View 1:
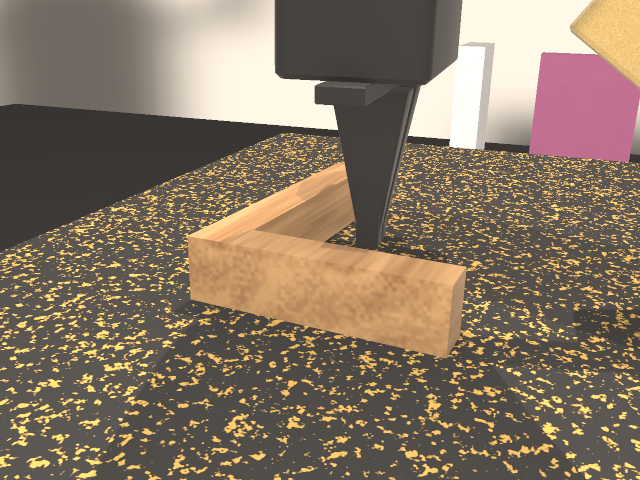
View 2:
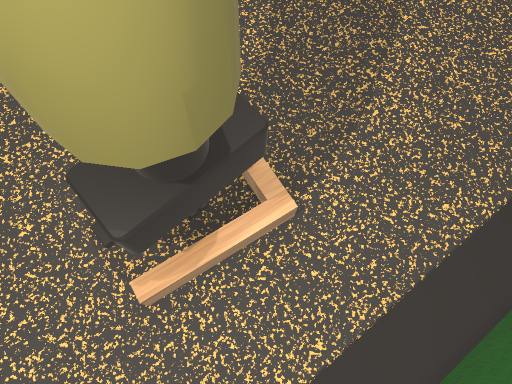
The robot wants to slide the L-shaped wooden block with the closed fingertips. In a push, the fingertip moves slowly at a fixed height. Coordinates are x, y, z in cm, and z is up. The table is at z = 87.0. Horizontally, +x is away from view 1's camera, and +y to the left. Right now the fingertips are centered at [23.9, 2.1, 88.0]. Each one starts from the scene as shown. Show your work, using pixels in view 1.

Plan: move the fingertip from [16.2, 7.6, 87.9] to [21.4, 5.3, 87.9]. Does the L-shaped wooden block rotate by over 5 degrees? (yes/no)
Center of mass: [309, 242]
Path: [213, 320] to [294, 261]
Looking along the push, its line passes 0.1 cm right of the center of mass.
That leaves almost no lever to turn it.
Answer: no

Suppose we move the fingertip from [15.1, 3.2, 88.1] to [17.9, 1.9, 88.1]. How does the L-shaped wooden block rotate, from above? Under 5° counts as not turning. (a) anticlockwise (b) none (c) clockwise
Center of mass: [309, 242]
Path: [355, 335] to [390, 297]
Looking along the push, its line passes 4.6 cm right of the center of mass.
Pushing on the right turns it counterclockwise.
Answer: a

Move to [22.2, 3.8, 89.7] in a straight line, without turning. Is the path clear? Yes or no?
Path of the gripper's tip: [370, 240] to [333, 212]
Height above the table: 1.0 cm to 2.7 cm
Nothing is in the way.
Answer: Yes

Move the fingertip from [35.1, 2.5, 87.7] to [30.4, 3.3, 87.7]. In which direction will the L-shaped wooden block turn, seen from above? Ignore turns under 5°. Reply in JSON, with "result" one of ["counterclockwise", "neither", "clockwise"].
Center of mass: [309, 242]
Path: [351, 181] to [338, 203]
The line of the push goes through the center of mass.
That leaves almost no lever to turn it.
Answer: {"result": "neither"}

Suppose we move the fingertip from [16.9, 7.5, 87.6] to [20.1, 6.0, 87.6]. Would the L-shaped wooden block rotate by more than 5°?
Center of mass: [309, 242]
Path: [219, 320] to [272, 282]
Looking along the push, its line passes 0.1 cm left of the center of mass.
That leaves almost no lever to turn it.
Answer: No.

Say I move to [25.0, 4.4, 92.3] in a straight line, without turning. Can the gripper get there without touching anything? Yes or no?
Path of the gripper's tip: [370, 240] to [319, 132]
Height above the table: 1.0 cm to 5.3 cm
Nothing is in the way.
Answer: Yes

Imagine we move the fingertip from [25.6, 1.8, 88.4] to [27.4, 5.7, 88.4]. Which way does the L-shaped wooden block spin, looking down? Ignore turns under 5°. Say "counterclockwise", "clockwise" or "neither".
Center of mass: [309, 242]
Path: [375, 218] to [288, 205]
Looking along the push, its line passes 3.7 cm right of the center of mass.
Pushing on the right turns it counterclockwise.
Answer: counterclockwise

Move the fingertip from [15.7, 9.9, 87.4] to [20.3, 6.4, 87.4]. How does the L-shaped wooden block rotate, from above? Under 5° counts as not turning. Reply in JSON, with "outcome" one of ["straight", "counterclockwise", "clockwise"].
Center of mass: [309, 242]
Path: [136, 341] to [262, 284]
Looking along the push, its line passes 0.2 cm right of the center of mass.
That leaves almost no lever to turn it.
Answer: {"outcome": "straight"}
